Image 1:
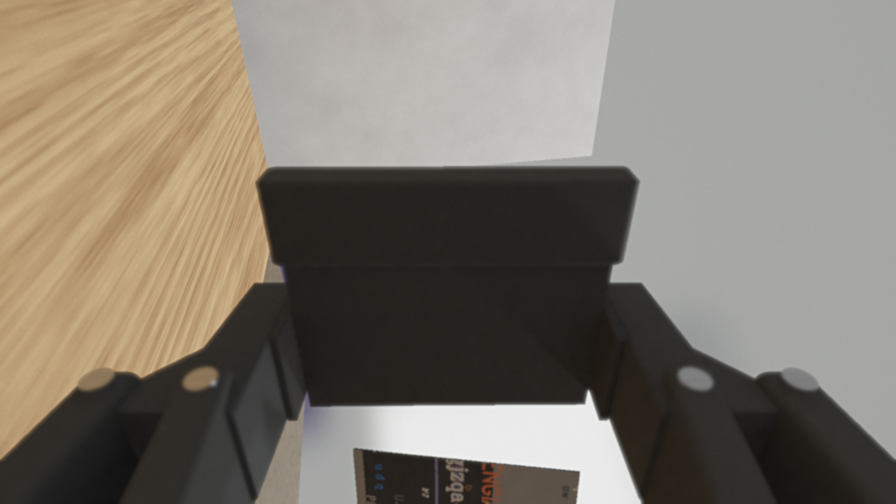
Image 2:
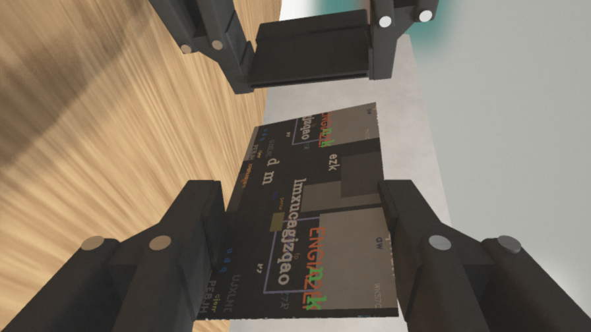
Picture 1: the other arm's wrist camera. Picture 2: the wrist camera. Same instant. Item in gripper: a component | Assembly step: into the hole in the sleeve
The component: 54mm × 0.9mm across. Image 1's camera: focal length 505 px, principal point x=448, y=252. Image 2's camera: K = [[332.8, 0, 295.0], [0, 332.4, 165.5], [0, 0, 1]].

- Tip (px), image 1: x=463, y=459
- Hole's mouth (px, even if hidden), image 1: x=447, y=399
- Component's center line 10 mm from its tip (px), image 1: x=463, y=492
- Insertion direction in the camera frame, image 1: [0.00, -0.86, -0.51]
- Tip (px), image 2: x=312, y=115
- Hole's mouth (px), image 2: x=306, y=80
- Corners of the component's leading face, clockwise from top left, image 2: x=257, y=125, x=372, y=102, x=372, y=104, x=258, y=127
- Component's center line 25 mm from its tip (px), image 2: x=306, y=153
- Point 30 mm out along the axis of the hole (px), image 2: x=301, y=127
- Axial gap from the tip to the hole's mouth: 22 mm
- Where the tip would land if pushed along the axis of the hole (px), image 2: x=314, y=82
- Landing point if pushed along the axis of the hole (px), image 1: x=465, y=393
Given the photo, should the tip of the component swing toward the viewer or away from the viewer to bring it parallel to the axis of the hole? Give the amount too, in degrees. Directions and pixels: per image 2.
Toward, 10 degrees
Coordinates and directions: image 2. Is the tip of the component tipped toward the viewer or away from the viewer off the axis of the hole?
Away
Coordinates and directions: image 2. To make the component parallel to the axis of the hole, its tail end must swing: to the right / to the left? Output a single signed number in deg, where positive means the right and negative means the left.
2
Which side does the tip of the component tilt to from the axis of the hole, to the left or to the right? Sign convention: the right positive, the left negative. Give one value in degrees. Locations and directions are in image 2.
2
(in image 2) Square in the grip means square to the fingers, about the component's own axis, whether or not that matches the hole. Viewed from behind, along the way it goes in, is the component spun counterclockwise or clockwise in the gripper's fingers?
counterclockwise
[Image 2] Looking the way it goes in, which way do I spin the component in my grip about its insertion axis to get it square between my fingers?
Clockwise
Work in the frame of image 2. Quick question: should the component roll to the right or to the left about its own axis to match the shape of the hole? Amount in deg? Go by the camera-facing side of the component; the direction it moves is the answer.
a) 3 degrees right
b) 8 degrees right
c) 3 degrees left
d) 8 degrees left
b
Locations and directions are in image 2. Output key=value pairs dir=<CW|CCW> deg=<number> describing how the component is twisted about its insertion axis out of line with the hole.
dir=CCW deg=8
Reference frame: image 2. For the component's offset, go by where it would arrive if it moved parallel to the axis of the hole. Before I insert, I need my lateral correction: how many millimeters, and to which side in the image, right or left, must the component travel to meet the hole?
4 mm, left
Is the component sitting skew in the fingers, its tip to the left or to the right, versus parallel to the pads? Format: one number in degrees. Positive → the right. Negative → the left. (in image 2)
6
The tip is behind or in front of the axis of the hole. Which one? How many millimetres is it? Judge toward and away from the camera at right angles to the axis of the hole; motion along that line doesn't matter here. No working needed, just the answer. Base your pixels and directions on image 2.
Behind, 1 mm
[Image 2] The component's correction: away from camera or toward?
Toward the camera.
